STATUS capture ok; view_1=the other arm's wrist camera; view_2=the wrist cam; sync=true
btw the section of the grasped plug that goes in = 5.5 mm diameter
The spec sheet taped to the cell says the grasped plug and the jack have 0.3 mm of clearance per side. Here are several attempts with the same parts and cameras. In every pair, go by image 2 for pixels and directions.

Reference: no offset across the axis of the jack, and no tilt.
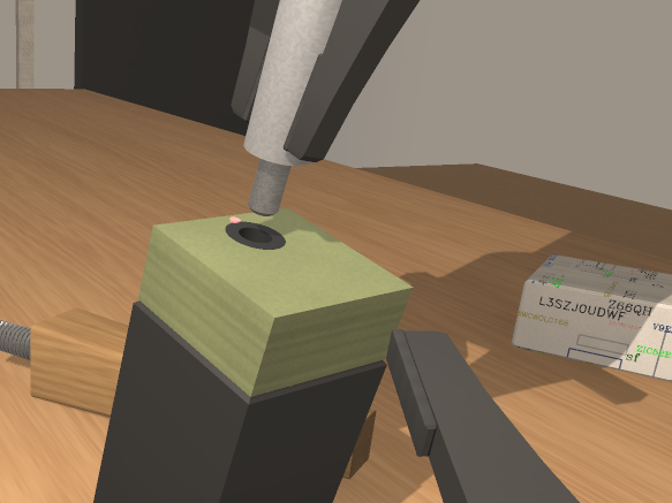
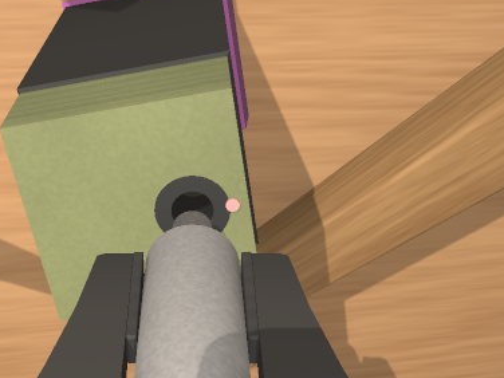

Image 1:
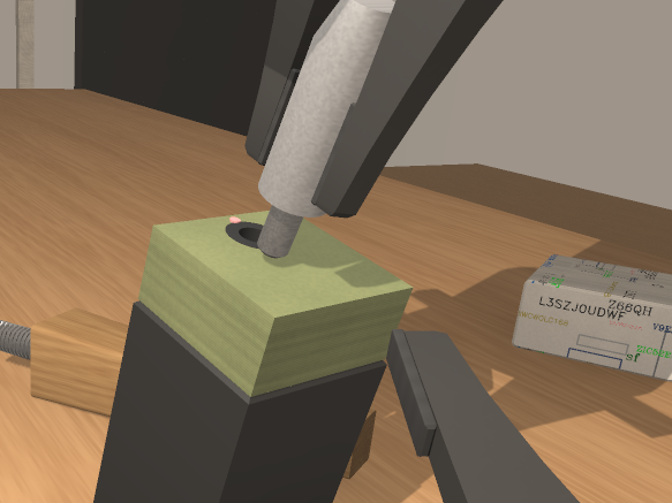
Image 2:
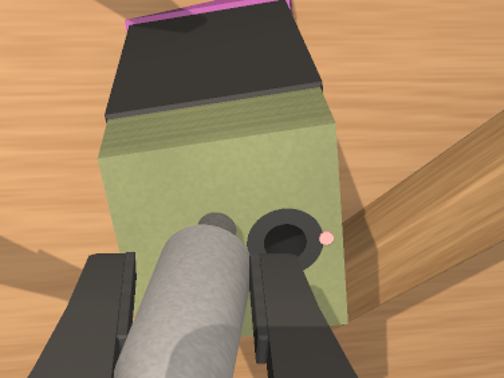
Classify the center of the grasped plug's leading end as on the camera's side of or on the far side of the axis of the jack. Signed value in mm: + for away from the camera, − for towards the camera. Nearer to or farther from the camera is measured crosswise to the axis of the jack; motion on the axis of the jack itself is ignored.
-5.2
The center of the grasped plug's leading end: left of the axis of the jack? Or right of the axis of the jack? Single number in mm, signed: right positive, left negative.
-9.2
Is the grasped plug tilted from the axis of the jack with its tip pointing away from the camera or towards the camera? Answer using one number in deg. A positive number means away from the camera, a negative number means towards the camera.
2
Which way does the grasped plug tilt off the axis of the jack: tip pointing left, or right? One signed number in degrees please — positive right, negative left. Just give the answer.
9
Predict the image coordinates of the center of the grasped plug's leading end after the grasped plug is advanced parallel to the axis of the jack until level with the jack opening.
(217, 220)
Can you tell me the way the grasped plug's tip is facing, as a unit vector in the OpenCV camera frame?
[0.18, -0.51, 0.84]

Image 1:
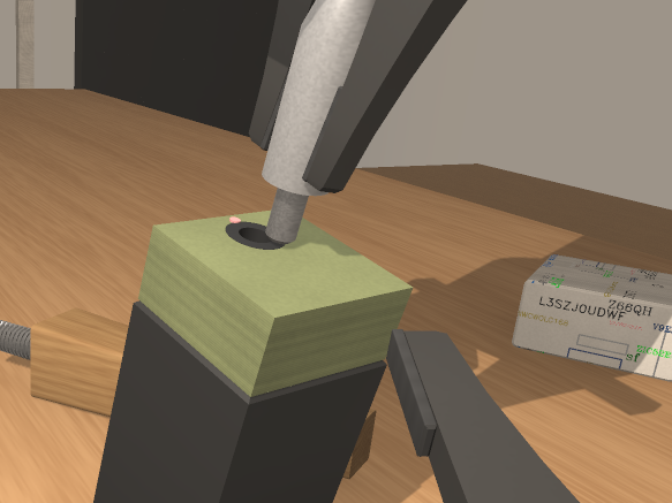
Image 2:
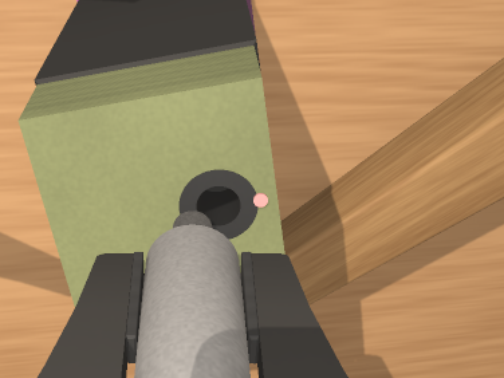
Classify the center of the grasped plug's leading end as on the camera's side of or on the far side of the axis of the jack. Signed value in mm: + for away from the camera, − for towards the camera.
2.4
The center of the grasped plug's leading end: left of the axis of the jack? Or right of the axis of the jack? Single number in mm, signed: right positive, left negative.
-3.7
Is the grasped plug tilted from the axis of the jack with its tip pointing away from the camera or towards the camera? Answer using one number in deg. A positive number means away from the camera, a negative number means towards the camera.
0
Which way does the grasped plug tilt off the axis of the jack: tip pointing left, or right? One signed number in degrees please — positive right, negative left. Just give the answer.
0
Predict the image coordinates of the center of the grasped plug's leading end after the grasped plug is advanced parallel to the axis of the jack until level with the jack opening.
(192, 222)
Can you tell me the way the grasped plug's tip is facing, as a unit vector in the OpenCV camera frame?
[0.02, -0.52, 0.85]

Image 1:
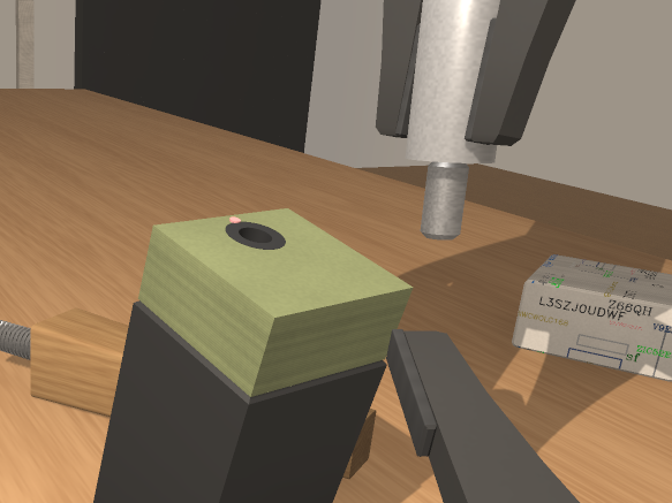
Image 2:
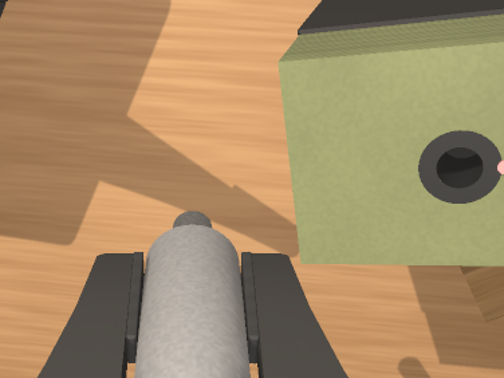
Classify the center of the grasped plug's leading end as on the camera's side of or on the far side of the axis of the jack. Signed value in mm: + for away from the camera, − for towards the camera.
15.1
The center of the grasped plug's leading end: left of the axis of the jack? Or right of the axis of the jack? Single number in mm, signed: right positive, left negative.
-31.0
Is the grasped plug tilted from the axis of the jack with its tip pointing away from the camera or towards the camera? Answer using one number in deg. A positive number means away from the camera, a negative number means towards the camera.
5
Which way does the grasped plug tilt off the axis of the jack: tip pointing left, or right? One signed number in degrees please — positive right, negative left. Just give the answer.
-18
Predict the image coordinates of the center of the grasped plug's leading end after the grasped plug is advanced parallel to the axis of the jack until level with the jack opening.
(225, 178)
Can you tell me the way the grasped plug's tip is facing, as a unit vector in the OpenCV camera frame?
[0.02, -0.52, 0.85]
